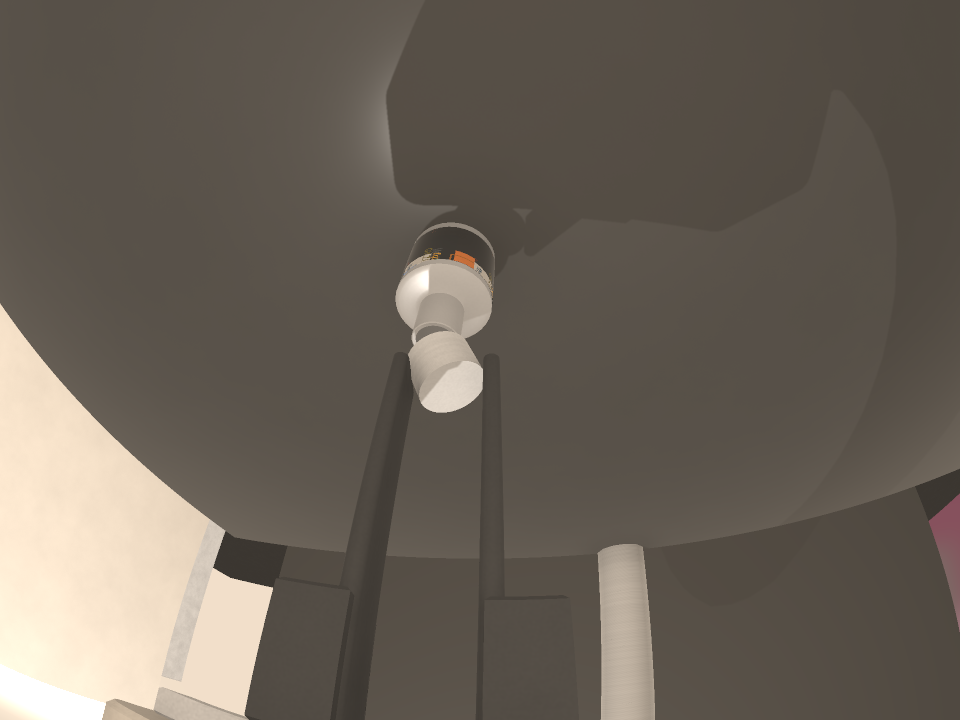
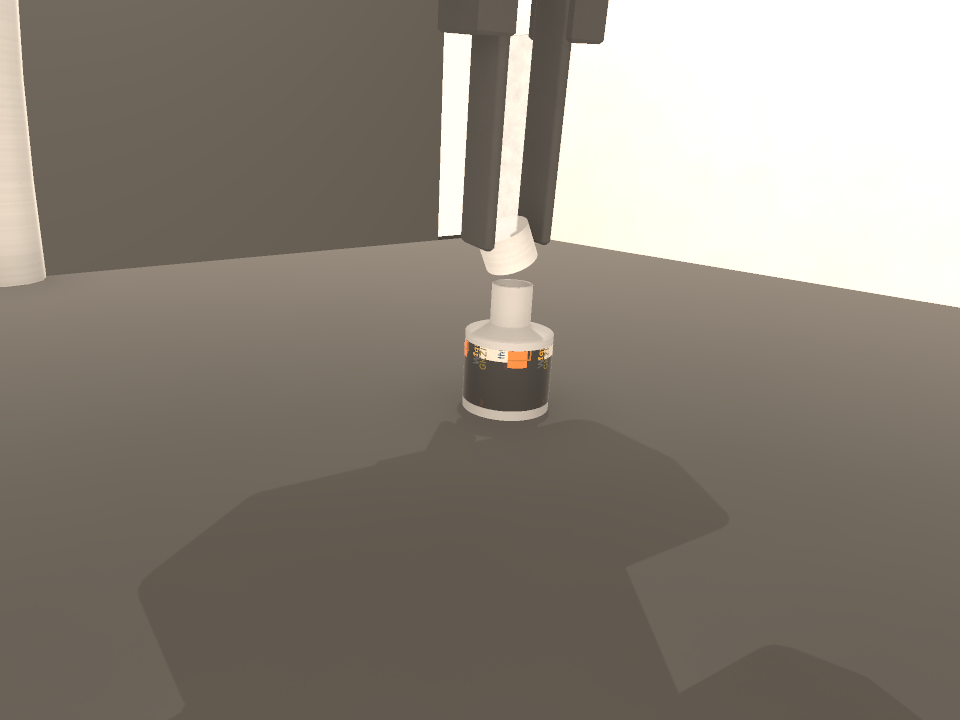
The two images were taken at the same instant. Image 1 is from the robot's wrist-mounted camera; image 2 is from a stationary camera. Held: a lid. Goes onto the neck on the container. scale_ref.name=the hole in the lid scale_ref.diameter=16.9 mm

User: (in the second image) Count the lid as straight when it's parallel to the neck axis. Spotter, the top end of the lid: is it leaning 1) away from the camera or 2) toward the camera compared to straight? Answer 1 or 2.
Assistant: 2
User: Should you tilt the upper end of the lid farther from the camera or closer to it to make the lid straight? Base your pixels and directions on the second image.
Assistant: farther
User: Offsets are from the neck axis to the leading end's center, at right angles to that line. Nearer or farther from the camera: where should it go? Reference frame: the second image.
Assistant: farther
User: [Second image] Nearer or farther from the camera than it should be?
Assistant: nearer
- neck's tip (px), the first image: [435, 341]
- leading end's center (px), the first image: [437, 357]
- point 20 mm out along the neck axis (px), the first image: [426, 385]
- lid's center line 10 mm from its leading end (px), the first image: [448, 378]
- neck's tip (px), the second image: [512, 283]
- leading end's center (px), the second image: [512, 261]
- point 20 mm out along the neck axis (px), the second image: [516, 232]
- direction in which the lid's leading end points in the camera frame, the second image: [0.30, 0.78, 0.54]
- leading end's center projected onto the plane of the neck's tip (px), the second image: [510, 284]
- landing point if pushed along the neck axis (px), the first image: [441, 338]
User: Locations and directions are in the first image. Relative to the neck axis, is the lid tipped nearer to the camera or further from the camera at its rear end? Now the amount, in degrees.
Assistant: nearer, 7.6°
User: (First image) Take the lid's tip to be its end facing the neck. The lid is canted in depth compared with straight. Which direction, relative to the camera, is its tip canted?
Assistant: Away from the camera
